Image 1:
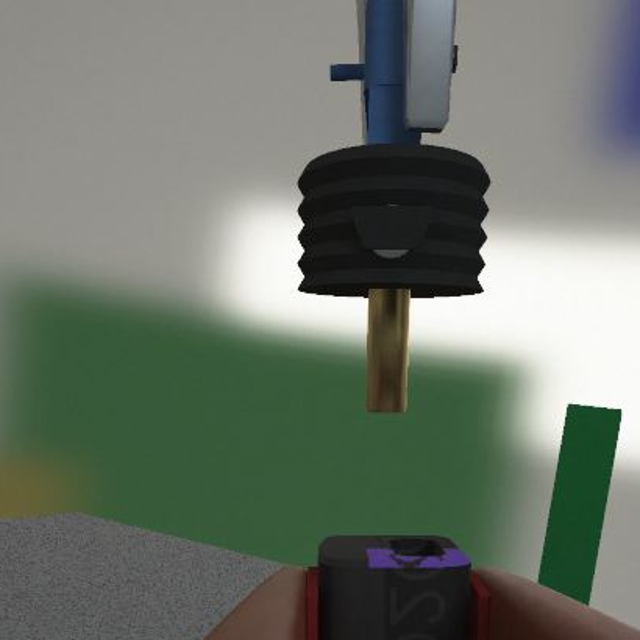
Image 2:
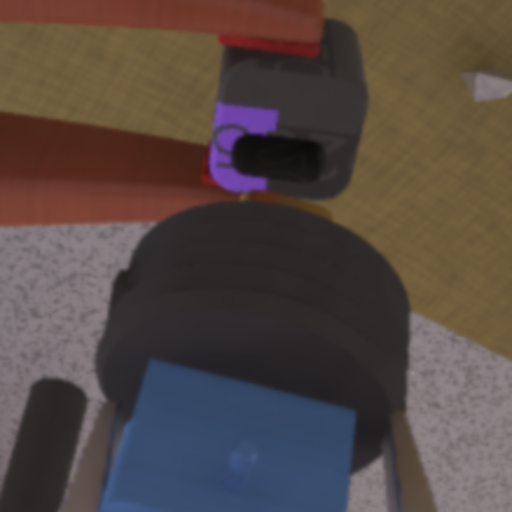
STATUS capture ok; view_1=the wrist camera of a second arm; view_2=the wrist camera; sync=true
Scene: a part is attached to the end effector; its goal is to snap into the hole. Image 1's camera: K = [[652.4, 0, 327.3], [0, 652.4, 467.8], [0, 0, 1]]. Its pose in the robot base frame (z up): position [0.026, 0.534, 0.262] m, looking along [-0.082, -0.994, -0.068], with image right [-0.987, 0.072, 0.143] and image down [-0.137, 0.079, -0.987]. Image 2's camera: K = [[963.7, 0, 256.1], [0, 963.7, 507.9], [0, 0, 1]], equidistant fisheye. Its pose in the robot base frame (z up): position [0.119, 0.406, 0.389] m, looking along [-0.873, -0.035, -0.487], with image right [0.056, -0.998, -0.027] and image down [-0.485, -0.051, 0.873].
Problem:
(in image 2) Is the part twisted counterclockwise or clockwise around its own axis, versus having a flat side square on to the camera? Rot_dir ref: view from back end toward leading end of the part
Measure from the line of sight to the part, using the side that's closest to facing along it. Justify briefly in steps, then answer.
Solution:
Across its leading end, its midline runs from (241, 203) to (330, 227)
Square to the camera, that would run from (240, 206) to (331, 224)
So it's rolled about 4° clockwise
So: Clockwise
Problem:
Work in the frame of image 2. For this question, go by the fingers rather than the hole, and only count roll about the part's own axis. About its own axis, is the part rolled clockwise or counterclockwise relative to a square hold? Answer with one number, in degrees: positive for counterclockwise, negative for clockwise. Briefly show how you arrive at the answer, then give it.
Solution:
Across its leading end, its midline runs from (241, 203) to (330, 227)
Square in the fingers, that would run from (240, 210) to (332, 220)
So it's rolled about 11° clockwise
So: -11
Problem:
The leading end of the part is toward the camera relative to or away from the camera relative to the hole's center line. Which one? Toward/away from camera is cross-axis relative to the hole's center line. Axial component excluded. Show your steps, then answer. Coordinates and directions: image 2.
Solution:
Image 2: leading end at (286, 215), hole at (278, 158)
Image 1: leading end at (385, 408), hole at (416, 547)
Let g be the gap along the axis, d the offset away from image 2's camera, and s the offset to the right in image 2
s ≈ 1.4 mm
In image 2 it looks 9.8 mm out along the axis: 0.53 g + 0.85 d - 0.01 s = 9.8
In image 1 it looks 28.6 mm out along the axis: 0.98 g + 0.06 d + 0.19 s = 28.6
Solving: g = 29.3 mm, d = -6.7 mm
So: Toward
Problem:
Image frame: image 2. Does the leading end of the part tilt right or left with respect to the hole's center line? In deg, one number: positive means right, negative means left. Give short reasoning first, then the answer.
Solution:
Leading end at (286, 215)
50 mm back along its center line: (242, 427)
If it were straight, that would be at (287, 430)
The difference has a component of 45.0 px left
At about 7.43 px/mm, that's 45.0 / 7.43 = 6.1 mm
Its back end leans asin(6.1 / 50) = 7° that way, so its leading end points right
So: 7
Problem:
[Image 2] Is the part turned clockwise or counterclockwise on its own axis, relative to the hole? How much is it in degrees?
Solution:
5° clockwise
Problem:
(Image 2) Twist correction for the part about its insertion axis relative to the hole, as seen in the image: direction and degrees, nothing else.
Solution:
counterclockwise 5°
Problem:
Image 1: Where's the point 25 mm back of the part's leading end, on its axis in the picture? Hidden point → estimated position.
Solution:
(389, 285)
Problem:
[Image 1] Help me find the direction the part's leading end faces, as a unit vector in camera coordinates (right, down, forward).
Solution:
[-0.01, 0.98, 0.20]
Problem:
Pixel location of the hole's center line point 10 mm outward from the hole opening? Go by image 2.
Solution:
(278, 185)
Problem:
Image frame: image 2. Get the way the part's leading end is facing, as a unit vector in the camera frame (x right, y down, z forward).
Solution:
[0.14, -0.79, 0.60]
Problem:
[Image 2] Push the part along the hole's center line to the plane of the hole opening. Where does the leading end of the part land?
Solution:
(285, 130)
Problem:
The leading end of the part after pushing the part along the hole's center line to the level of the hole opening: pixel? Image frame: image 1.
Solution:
(384, 546)
